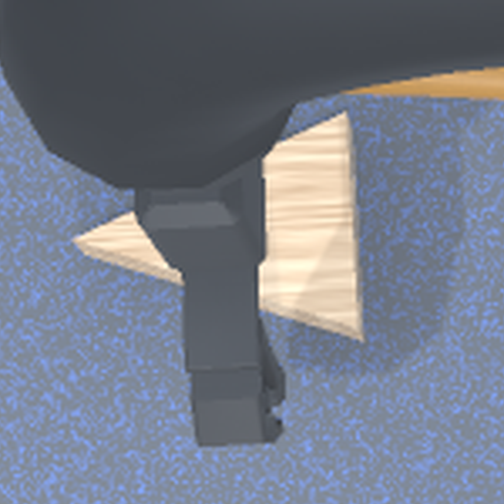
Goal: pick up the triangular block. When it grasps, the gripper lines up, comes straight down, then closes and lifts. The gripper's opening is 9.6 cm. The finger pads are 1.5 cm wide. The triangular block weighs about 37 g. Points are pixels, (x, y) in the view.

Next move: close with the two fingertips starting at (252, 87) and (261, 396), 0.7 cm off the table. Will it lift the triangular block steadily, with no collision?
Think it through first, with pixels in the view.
Way in: clear.
The fingers overlap it by 1.5 cm from their tips.
Width at the pads: 4.8 cm
Once gripped, the pads press on it about 20° from head-on.
Weight: about 37 g
Center of mass: (263, 233), 0.2 cm horizontally from the middle of where it's gripped
The pads can hold that.
Answer: Yes
